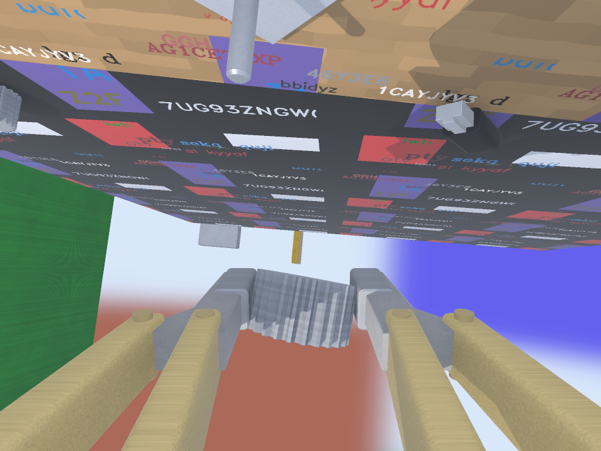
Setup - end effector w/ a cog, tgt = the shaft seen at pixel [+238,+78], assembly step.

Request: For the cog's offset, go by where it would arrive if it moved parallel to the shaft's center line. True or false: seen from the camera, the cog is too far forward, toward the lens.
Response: False
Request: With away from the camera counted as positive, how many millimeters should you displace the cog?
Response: -37.8 mm
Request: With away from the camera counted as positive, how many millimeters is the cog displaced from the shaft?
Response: 37.8 mm
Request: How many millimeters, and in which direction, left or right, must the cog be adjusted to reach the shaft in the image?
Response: 23.8 mm, left
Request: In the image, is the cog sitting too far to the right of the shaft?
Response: Yes
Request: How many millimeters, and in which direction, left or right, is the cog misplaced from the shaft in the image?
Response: 23.8 mm, right
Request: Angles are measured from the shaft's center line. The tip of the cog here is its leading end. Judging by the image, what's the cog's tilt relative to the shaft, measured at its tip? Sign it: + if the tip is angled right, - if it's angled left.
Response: 5°
